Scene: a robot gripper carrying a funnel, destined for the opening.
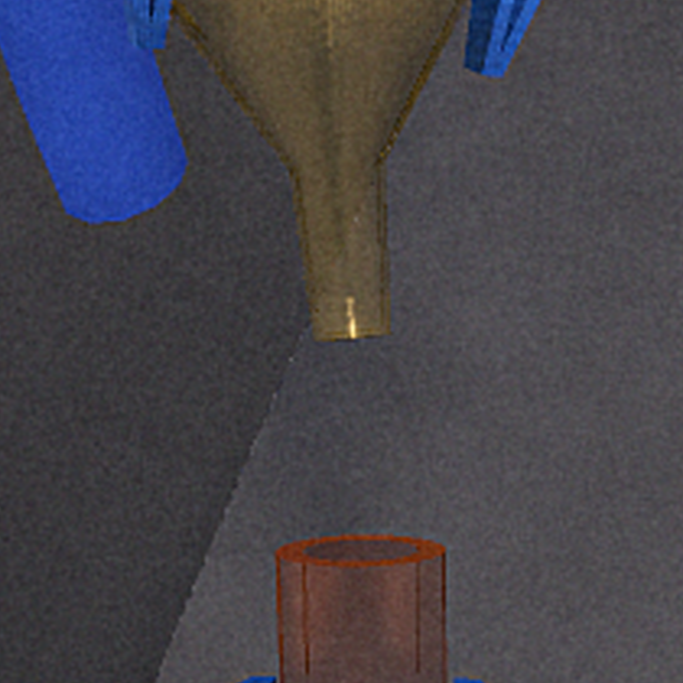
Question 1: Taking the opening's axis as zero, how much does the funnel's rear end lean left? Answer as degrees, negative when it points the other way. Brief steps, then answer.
Leading end at (352, 338)
30 mm back along its center line: (332, 110)
If it were straight, that would be at (353, 107)
The difference has a component of 21.0 px left
At about 7.73 px/mm, that's 21.0 / 7.73 = 2.7 mm
Its rear end leans asin(2.7 / 30) = 5° that way, so its leading end points right
Answer: 5
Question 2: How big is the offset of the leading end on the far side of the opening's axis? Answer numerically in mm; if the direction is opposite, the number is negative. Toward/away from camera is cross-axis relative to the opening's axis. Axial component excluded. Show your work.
Leading end at (352, 338), opening at (360, 549)
Gap along the axis ≈ 26.6 mm
Pushed straight in, it lands at (355, 542)
Its miss has a component of 7.9 px away from the camera
Scale that way ≈ 1.42 px/mm
Offset = 7.9 / 1.42 = 5.6 mm
Answer: 5.6
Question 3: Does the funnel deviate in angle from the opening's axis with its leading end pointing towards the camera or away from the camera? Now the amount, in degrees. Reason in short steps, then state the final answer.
If it were straight, the funnel would be seen about 89° from end-on
It's seen about 92° from end-on
Its rear end leans 92 - 89 = 3° away from the camera, so its leading end points towards the camera
Answer: Towards, 3 degrees
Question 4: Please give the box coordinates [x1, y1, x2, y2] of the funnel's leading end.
[314, 334, 391, 342]
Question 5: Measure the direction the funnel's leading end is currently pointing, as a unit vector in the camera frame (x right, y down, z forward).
[0.09, 0.99, 0.12]
